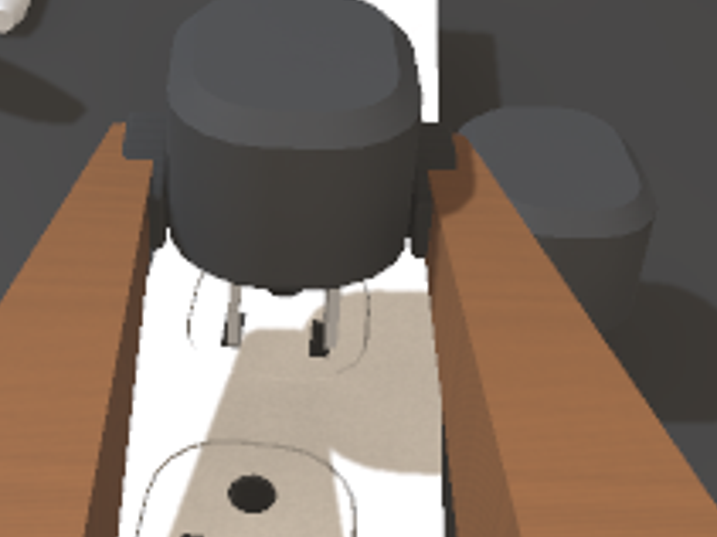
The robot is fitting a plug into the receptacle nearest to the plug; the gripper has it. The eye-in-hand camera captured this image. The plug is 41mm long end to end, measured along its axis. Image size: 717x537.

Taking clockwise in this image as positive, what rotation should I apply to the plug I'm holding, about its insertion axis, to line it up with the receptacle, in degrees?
+6°

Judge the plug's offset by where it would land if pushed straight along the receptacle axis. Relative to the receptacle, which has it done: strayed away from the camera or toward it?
toward
